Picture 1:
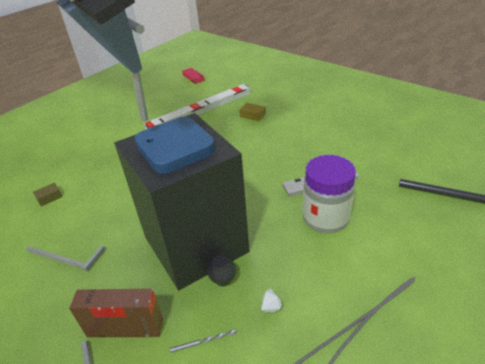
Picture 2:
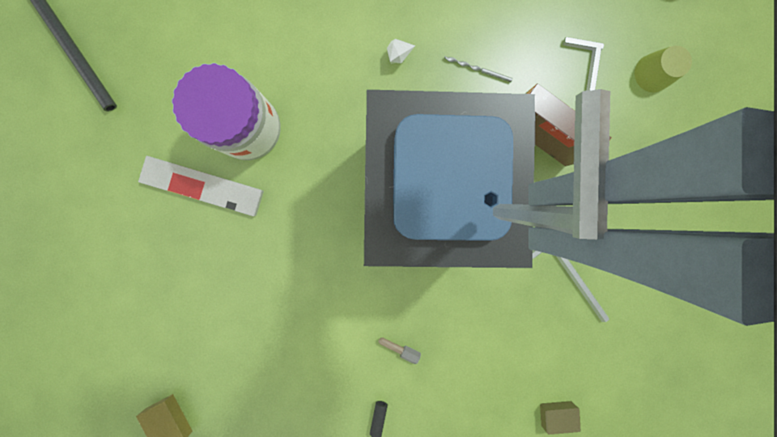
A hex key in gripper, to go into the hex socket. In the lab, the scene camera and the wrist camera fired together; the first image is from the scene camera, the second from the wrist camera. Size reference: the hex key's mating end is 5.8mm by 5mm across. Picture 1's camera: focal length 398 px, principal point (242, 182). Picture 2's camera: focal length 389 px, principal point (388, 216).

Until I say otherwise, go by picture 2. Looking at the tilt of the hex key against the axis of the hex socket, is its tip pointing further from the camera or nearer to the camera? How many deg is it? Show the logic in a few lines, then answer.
Tip at (499, 211)
50 mm back along its center line: (552, 217)
If it were straight, that would be at (567, 209)
The difference has a component of 15.9 px nearer to the camera
At about 4.18 px/mm, that's 15.9 / 4.18 = 3.8 mm
Its tail end leans asin(3.8 / 50) = 4° that way, so its tip points further from the camera
Answer: further, 4°
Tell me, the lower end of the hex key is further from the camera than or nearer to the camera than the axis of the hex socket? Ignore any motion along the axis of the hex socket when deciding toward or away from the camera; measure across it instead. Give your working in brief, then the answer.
Picture 2: tip at (499, 211), hex socket at (491, 199)
Picture 1: tip at (144, 119), hex socket at (150, 140)
Let g be the gap along the axis, d the offset away from picture 2's camera, and s the offset downward in picture 2
s ≈ 4.9 mm
In picture 2 it looks 2.4 mm out along the axis: 0.29 g + 0.96 d - 0.05 s = 2.4
In picture 1 it looks 14.9 mm out along the axis: 0.85 g - 0.19 d + 0.5 s = 14.9
Solving: g = 14.3 mm, d = -1.6 mm
Answer: nearer
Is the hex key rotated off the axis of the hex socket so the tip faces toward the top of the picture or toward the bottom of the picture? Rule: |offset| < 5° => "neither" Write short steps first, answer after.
Tip at (499, 211)
50 mm back along its center line: (552, 217)
If it were straight, that would be at (567, 209)
The difference has a component of 7.5 px toward the bottom of the picture
At about 4.25 px/mm, that's 7.5 / 4.25 = 1.8 mm
Its tail end leans asin(1.8 / 50) = 2° that way, so its tip points toward the top of the picture
Answer: neither
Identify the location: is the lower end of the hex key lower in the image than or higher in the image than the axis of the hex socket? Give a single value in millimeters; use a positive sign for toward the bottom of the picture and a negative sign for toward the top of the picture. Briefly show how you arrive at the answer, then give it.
Tip at (499, 211), hex socket at (491, 199)
Gap along the axis ≈ 14.4 mm
Pushed straight in, it lands at (488, 212)
Its miss has a component of 12.3 px toward the bottom of the picture
Scale that way ≈ 2.49 px/mm
Offset = 12.3 / 2.49 = 4.9 mm
Answer: 4.9
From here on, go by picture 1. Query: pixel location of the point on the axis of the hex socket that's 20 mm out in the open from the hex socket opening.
(144, 116)
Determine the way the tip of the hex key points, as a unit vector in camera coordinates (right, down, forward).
[0.03, 0.81, 0.58]
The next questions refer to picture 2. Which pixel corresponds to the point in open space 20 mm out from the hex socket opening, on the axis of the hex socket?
(508, 196)
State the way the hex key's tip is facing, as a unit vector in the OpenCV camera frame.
[0.04, -0.04, 1.00]
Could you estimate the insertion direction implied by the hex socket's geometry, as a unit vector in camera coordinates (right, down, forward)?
[-0.04, 0.00, 1.00]
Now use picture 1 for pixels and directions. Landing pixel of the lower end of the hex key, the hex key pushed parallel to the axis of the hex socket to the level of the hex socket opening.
(148, 136)
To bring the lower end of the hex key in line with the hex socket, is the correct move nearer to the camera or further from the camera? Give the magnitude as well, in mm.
nearer, 5.2 mm
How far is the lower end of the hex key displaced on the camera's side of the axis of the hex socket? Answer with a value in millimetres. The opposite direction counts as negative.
-5.2
